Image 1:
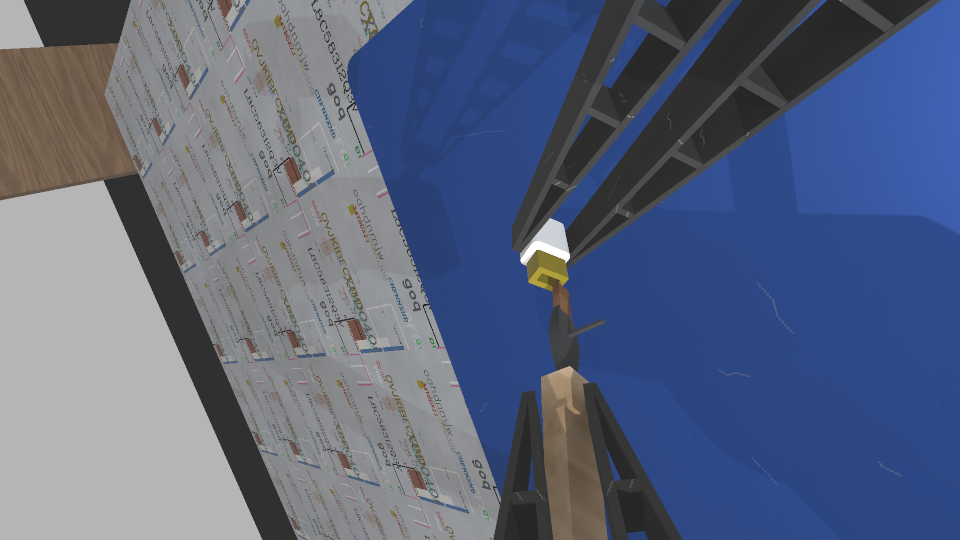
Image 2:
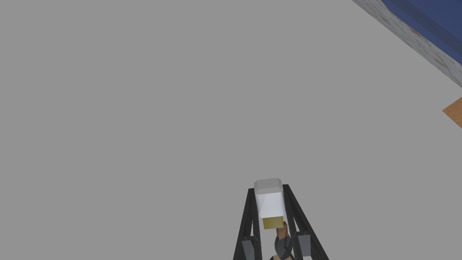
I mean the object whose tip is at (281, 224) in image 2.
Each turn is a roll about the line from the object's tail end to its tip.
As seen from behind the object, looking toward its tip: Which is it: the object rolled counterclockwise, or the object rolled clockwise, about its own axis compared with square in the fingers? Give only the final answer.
Counterclockwise
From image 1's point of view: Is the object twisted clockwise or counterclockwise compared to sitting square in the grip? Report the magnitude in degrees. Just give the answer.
29° counterclockwise
